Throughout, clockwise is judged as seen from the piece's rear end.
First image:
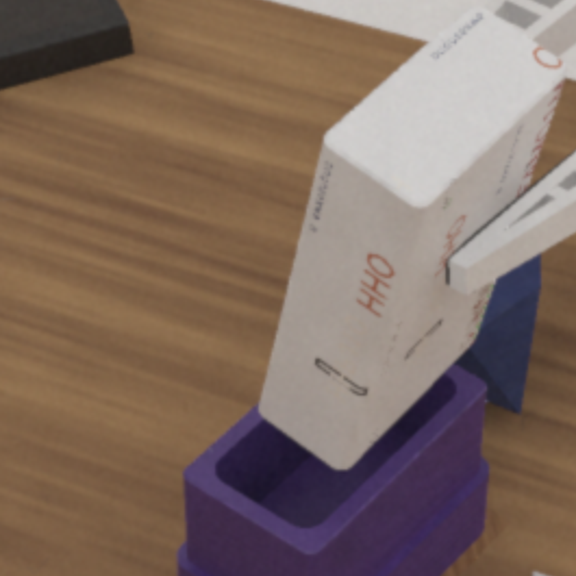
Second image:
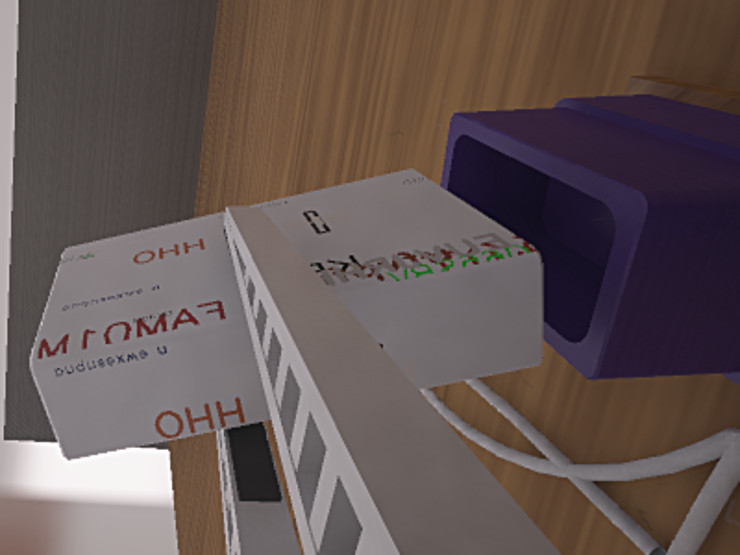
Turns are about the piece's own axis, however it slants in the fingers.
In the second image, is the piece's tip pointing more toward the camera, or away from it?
away
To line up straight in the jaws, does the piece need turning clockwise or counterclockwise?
clockwise
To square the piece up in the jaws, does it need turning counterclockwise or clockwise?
clockwise
